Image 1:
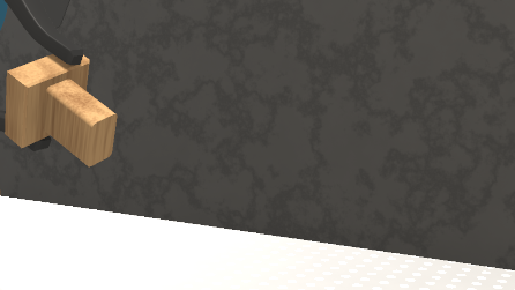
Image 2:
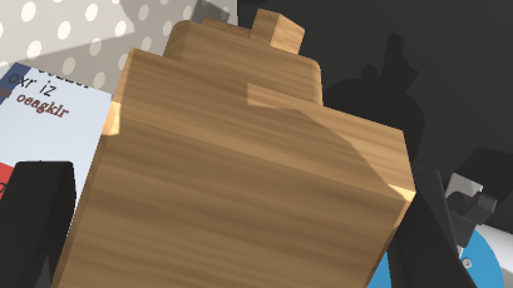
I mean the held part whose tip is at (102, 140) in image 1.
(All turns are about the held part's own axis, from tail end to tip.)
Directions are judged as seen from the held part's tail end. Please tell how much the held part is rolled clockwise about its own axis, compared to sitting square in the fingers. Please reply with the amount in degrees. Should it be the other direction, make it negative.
18.6
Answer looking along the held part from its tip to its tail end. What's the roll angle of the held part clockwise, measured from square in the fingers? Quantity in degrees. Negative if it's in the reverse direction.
-18.6
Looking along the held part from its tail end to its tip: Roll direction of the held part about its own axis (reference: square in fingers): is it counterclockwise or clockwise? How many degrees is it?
Clockwise, 18.6°
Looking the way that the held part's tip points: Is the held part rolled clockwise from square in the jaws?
Yes
